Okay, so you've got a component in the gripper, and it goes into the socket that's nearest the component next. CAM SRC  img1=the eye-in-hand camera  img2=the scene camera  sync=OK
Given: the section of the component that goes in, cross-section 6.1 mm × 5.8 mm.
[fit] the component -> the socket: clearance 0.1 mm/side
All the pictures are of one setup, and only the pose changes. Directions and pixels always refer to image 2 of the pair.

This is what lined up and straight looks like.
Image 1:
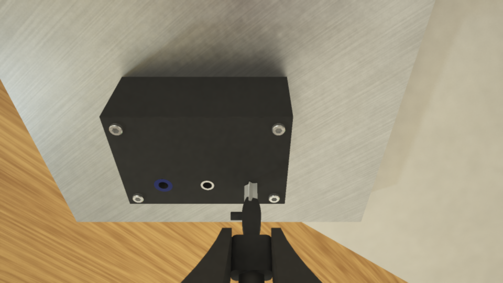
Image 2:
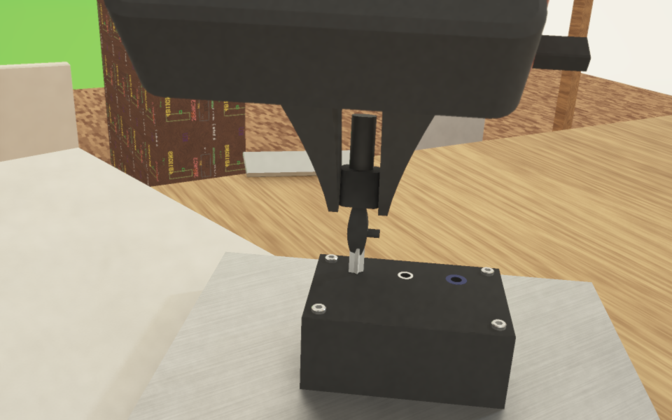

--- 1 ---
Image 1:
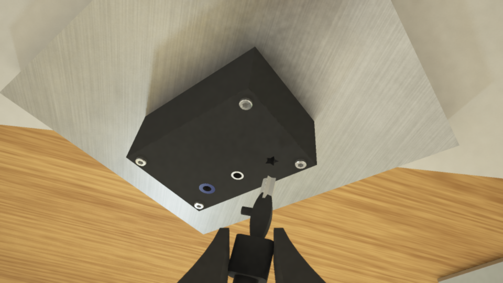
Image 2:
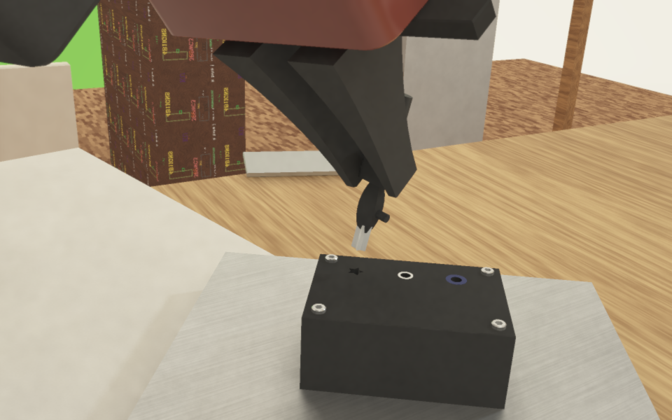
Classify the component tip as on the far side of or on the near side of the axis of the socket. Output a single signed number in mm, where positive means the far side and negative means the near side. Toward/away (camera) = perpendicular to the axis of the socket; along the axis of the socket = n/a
1
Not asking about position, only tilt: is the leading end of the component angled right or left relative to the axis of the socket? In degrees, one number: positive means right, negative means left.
-11.1
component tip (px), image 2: (358, 248)
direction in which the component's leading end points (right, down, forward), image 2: [-0.23, 0.89, 0.38]
